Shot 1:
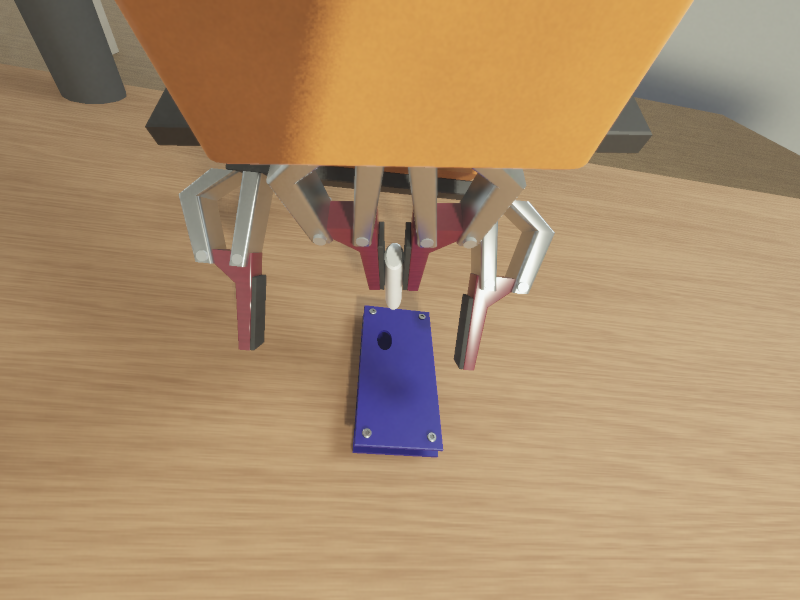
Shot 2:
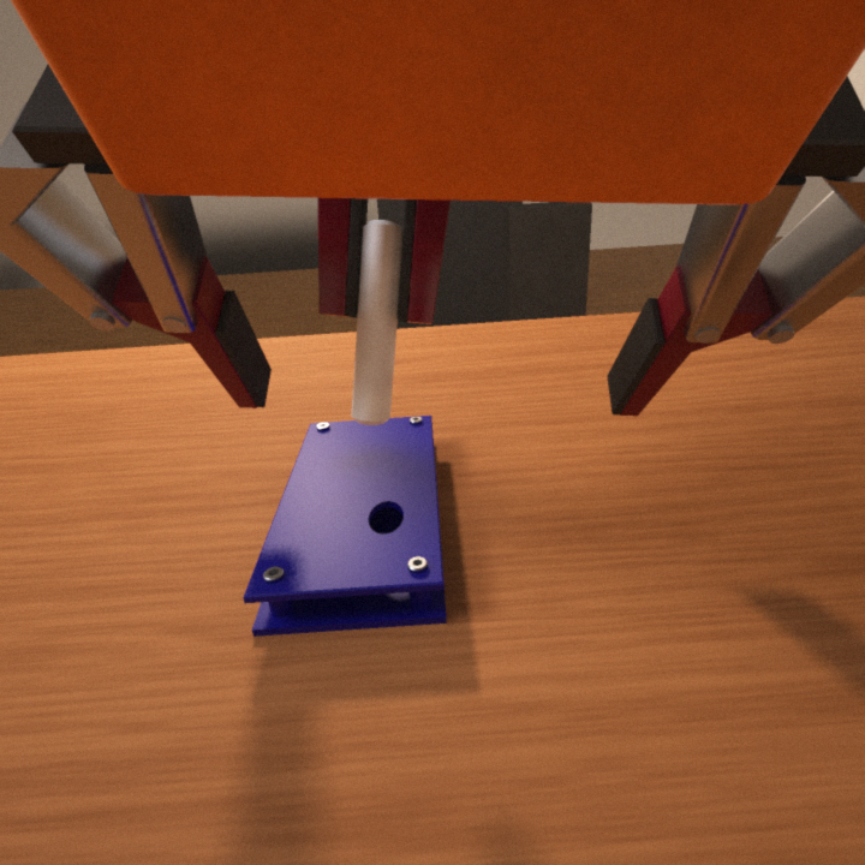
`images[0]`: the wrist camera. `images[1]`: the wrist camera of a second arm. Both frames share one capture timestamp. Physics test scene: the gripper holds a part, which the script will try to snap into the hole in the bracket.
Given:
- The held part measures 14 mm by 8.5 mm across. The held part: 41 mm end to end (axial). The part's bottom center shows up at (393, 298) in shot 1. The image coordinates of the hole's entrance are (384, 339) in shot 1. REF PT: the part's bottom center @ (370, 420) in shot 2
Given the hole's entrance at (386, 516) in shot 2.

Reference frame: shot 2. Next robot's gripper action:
Tilt the part's upper end 10 degrees left and 15 degrees toward the camera, pivoting on its bottom. Shift the part 0.9 mm right and 6.2 mm away from the camera. Then guide it straight in.
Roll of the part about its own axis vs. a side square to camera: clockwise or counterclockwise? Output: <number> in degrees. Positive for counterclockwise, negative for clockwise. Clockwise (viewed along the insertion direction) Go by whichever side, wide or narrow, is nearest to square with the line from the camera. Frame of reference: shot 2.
-3
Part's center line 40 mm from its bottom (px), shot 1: (394, 256)
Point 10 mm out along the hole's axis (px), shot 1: (387, 329)
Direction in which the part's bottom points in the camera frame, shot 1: [0.00, 0.44, 0.90]
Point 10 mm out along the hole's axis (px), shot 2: (382, 482)
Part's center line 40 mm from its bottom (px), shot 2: (383, 230)
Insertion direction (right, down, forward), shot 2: [0.06, 0.90, 0.44]
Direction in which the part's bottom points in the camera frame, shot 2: [-0.09, 0.98, 0.17]
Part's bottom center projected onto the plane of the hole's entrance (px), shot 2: (383, 531)
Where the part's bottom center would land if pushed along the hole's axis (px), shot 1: (385, 331)
